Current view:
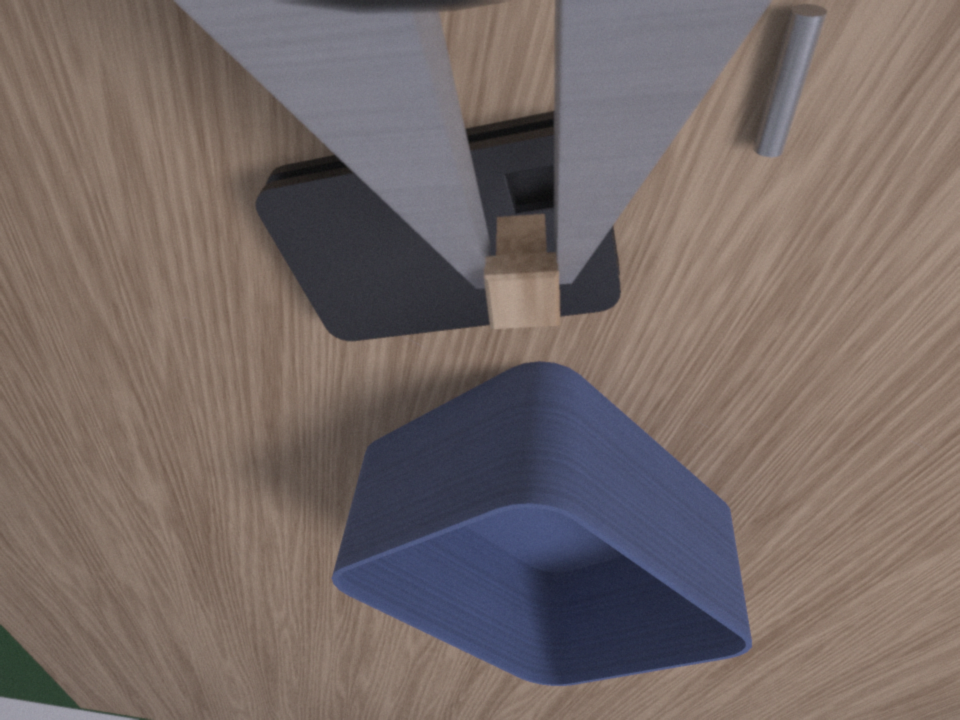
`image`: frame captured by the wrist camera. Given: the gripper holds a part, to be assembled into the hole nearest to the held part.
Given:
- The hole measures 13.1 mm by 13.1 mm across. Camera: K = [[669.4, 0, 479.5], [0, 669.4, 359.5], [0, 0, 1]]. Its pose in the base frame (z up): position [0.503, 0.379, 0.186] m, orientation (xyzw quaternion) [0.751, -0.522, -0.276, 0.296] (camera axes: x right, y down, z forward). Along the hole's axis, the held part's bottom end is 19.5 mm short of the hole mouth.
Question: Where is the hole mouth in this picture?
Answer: (532, 191)
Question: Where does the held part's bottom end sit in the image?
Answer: (522, 234)
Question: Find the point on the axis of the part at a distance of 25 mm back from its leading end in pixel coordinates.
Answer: (523, 298)
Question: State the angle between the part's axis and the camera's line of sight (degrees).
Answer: 36 deg
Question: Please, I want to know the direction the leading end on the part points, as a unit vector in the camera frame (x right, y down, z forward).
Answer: [0.03, -0.73, 0.69]
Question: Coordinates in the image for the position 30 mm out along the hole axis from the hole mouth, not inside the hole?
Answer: (526, 259)
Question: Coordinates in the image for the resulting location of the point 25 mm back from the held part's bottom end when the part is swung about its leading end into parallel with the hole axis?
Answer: (515, 299)
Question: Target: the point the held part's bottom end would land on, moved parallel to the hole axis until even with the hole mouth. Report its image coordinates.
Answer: (526, 192)
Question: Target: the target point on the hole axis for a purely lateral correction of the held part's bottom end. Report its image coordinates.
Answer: (529, 233)
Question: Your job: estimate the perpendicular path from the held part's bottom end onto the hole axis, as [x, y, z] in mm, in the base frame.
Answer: [0.9, -1.6, 0.0]
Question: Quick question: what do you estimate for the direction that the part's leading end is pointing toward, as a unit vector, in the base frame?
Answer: [-0.04, 0.06, -1.00]
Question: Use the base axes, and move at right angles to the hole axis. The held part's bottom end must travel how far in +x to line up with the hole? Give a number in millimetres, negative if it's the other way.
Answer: 0.9
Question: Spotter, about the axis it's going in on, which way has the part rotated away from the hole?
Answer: Clockwise
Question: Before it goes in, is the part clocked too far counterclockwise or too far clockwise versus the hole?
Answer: clockwise
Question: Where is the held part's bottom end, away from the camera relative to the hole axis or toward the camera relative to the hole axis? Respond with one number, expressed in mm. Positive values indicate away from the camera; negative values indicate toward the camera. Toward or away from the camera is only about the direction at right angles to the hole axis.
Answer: 0.4
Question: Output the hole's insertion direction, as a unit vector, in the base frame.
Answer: [0.00, 0.00, -1.00]
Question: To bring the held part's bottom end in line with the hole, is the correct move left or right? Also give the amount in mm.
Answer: Right, 1.7 mm
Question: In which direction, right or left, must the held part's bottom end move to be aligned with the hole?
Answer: Right
